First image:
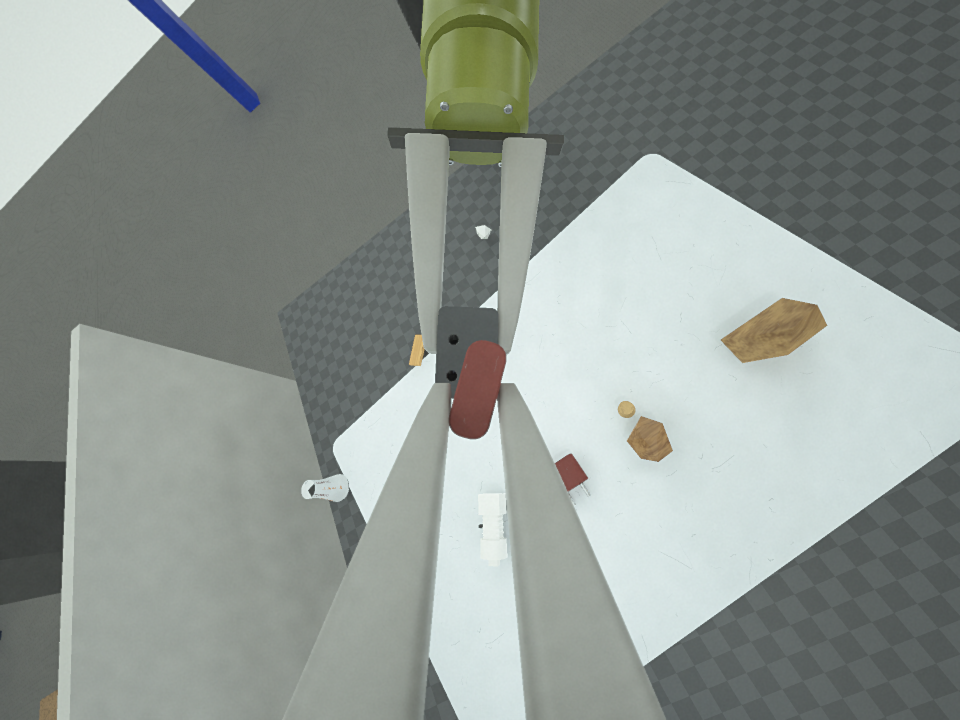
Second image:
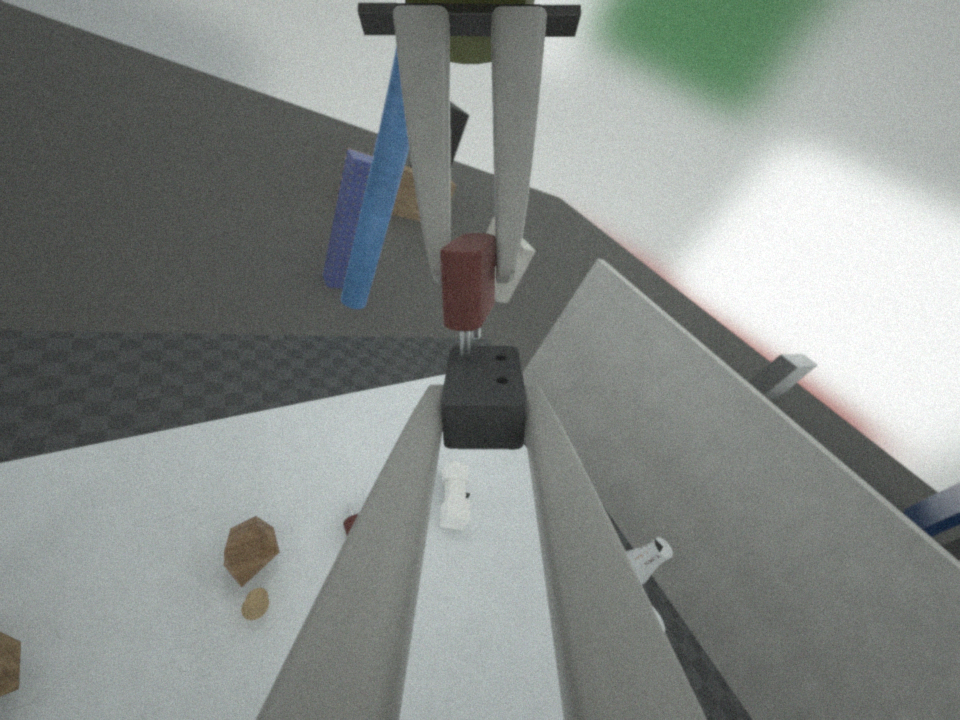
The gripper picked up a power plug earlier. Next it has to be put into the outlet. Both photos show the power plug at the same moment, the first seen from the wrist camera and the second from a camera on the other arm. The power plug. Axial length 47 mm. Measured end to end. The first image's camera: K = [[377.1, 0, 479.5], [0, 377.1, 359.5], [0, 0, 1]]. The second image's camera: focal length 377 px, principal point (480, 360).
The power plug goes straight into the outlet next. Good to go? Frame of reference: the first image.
No. Roll the power plug 12.8° counterclockwise, as seen from its rear end. Move the power plug 12.5 mm left and 18.5 mm up in the image. Then push it straight in.
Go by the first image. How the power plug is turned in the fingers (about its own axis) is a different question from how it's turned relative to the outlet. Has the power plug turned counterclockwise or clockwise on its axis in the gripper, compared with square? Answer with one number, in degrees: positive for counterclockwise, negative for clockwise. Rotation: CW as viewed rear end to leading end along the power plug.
-15.0
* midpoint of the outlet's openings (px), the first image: (452, 357)
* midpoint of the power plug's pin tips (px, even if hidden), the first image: (477, 393)
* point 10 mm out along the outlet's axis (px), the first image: (451, 354)
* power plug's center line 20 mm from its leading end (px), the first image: (477, 391)
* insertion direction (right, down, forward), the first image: [-0.01, 0.12, 0.99]
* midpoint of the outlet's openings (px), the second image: (501, 368)
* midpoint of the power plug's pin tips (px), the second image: (471, 345)
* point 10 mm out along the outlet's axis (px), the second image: (501, 346)
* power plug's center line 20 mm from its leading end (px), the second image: (470, 304)
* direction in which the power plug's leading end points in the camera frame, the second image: [0.00, 0.88, 0.48]
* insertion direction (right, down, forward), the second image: [0.00, 0.88, 0.48]
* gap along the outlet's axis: 1.3 mm
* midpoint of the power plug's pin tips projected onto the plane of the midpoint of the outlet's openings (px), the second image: (471, 348)
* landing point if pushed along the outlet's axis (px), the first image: (477, 393)
